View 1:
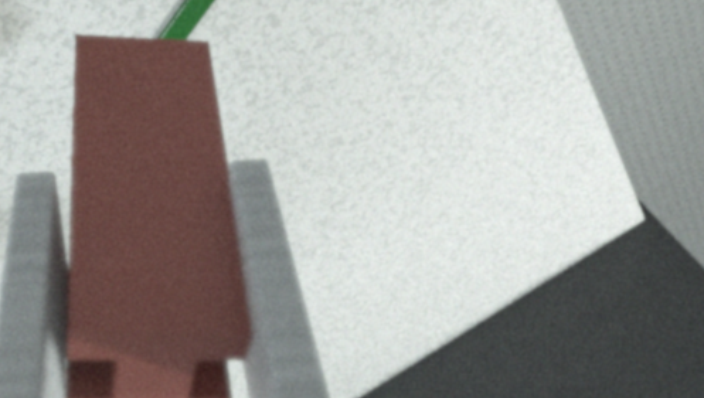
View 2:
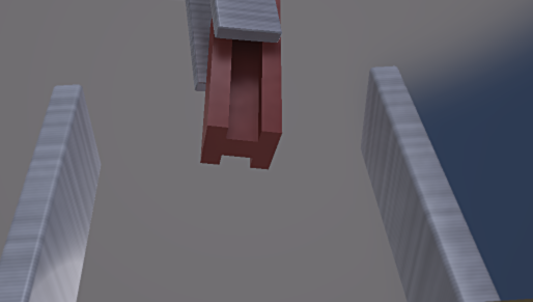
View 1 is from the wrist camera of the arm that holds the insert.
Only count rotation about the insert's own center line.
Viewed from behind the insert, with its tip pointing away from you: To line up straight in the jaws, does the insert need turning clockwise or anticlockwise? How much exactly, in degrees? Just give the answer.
7° anticlockwise
